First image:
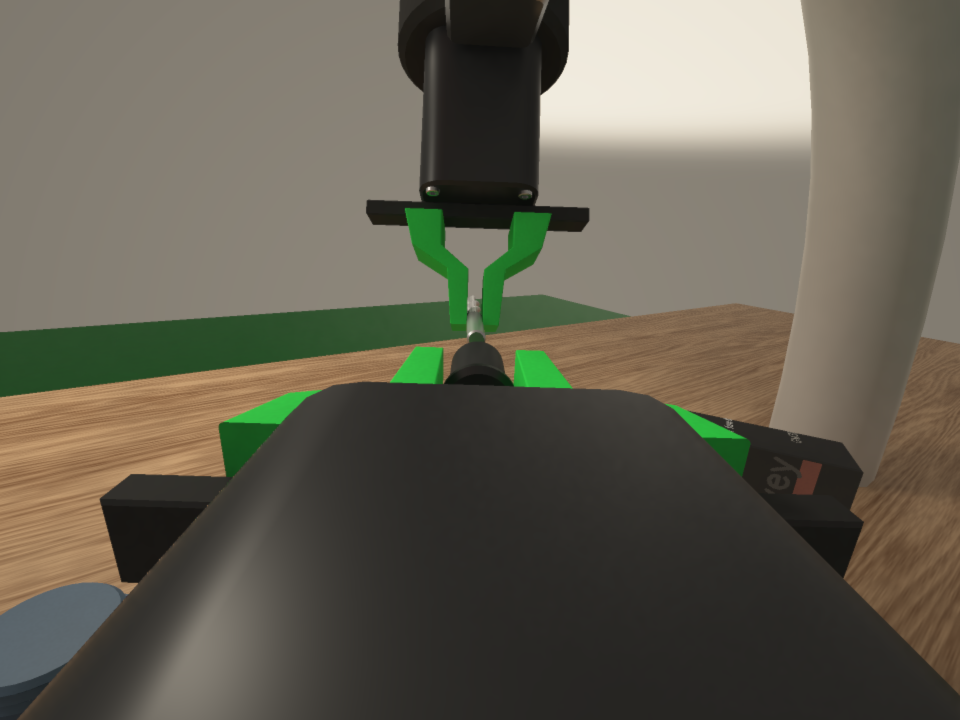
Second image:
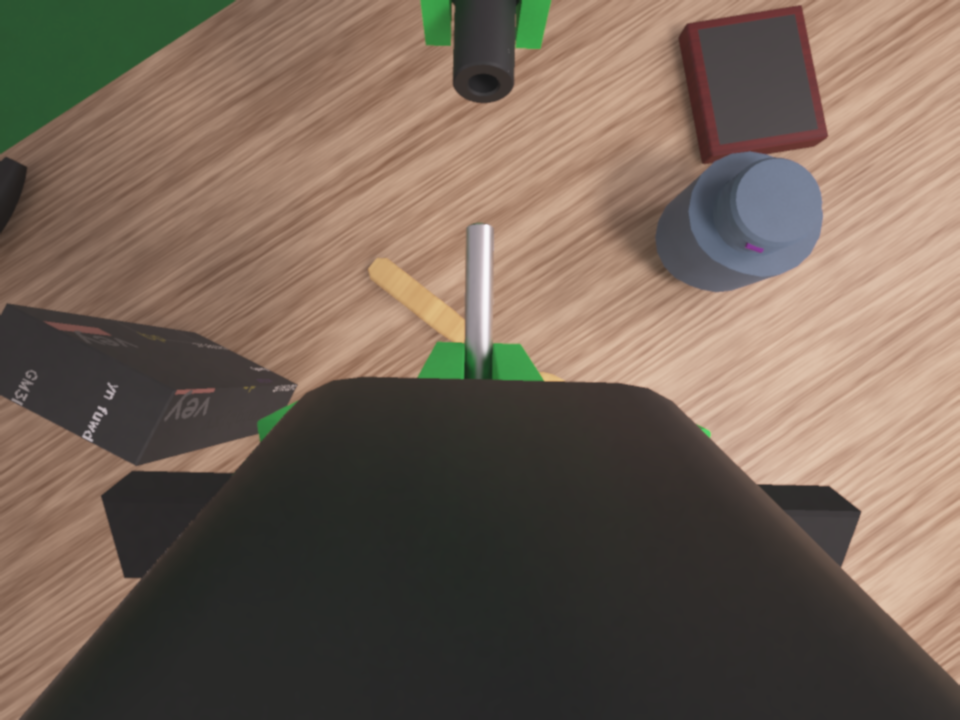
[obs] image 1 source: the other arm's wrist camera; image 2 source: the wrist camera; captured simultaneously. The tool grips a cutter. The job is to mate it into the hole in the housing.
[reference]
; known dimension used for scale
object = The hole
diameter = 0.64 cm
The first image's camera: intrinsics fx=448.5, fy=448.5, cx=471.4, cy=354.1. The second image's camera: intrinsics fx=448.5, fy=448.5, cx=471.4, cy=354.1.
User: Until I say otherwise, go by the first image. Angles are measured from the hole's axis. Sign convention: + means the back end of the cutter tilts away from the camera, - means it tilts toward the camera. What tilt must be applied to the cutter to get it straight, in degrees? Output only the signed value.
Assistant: -2
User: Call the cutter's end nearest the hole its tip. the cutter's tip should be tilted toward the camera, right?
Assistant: no
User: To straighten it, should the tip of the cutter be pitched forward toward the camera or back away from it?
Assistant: The tip should be pitched back away from the camera.
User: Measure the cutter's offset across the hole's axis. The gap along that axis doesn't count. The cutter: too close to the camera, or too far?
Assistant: Too far
